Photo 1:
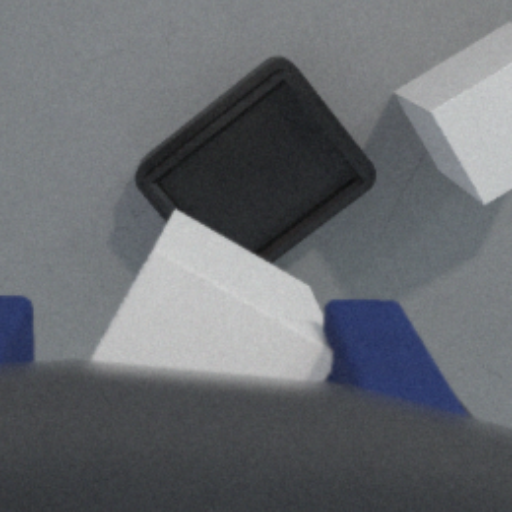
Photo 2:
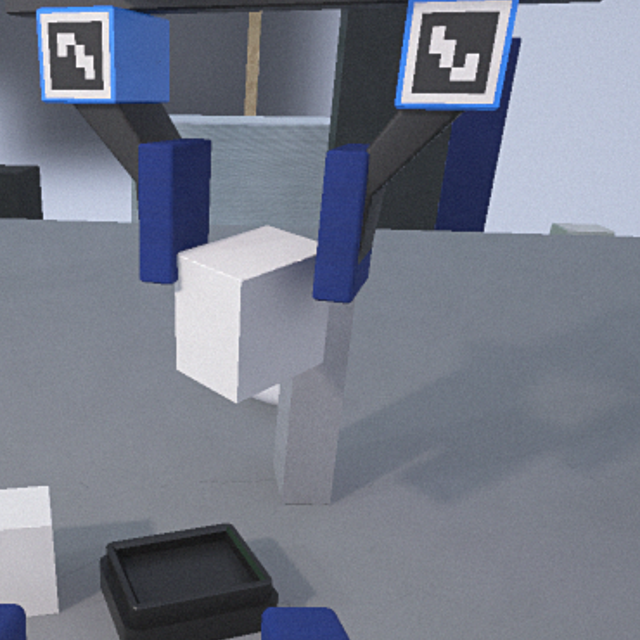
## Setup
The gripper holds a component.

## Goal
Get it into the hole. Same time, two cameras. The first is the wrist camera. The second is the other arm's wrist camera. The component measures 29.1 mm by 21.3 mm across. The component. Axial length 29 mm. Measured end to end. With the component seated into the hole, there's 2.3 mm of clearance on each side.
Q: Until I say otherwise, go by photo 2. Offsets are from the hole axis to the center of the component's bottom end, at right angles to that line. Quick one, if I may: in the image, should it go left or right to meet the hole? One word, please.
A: left
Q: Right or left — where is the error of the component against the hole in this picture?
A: Right
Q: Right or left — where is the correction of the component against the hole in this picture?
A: Left
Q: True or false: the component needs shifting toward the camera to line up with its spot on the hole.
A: True
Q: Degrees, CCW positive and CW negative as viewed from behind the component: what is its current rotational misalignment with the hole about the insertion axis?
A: 22°
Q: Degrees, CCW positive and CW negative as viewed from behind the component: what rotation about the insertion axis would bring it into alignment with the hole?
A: -22°
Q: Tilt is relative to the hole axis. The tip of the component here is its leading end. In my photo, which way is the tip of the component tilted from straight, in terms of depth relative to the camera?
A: Away from the camera
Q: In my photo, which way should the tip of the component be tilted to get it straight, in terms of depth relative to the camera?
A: Toward the camera
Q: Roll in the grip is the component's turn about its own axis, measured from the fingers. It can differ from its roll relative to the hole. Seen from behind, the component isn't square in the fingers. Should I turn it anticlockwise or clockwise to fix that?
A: anticlockwise
